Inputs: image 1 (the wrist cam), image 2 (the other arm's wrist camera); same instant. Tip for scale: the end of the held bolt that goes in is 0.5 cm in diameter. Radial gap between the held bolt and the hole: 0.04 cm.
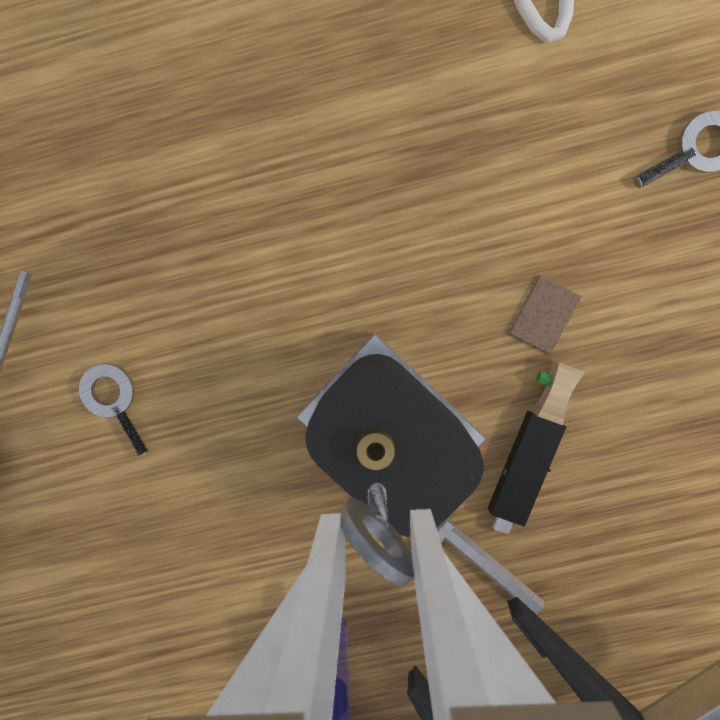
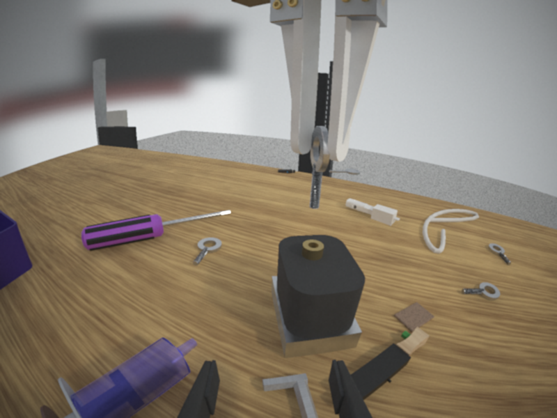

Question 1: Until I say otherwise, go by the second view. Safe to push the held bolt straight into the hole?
No. Move the held bolt 1.7 mm to the right and 3.6 mm further from the camera. Then push it straight in.
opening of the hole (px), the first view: [375, 451]
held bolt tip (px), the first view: [376, 491]
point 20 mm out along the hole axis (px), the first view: [376, 472]
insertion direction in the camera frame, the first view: [0.02, -0.12, 0.99]
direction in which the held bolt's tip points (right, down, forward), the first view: [0.03, -0.12, 0.99]
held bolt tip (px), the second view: [314, 207]
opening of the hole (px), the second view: [313, 245]
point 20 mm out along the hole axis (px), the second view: [317, 211]
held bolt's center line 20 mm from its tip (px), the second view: [317, 168]
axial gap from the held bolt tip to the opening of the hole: 23.9 mm
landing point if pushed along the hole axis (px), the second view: [309, 248]
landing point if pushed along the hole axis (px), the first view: [376, 464]
